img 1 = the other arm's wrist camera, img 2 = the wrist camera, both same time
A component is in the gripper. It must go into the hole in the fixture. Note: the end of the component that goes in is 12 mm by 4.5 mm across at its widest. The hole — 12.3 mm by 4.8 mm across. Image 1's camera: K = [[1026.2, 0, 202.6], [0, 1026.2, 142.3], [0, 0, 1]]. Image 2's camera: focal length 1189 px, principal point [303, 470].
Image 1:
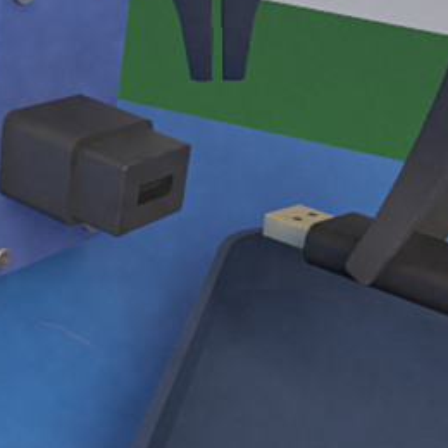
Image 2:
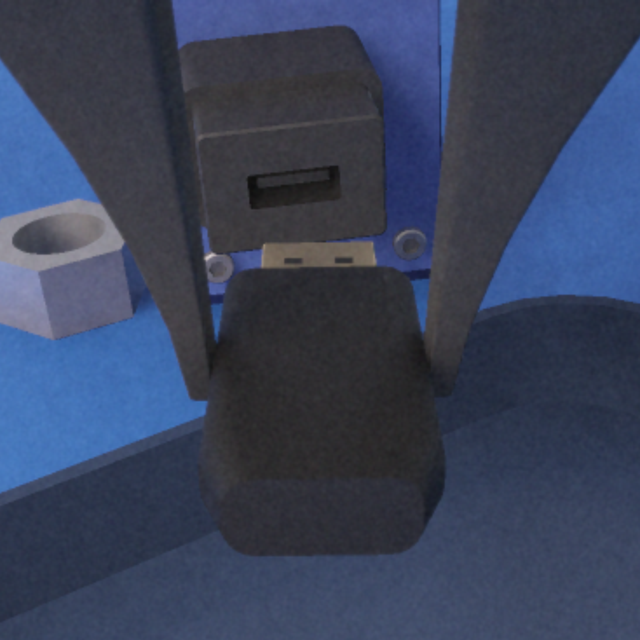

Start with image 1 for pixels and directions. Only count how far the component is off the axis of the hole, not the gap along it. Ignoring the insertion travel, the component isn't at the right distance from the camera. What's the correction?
Move it farther from the camera.

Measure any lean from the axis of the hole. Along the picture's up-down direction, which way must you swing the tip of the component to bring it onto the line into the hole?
Upward

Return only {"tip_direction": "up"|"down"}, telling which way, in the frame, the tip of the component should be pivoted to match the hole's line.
{"tip_direction": "up"}

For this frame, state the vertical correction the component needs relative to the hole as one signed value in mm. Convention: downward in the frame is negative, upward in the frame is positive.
-4.3 mm

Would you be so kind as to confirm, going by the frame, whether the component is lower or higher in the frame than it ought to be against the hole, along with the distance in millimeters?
Higher, 4.3 mm

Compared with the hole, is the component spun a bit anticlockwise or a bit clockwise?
clockwise

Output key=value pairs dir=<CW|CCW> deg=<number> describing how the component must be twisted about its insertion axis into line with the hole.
dir=CCW deg=4

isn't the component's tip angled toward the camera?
no
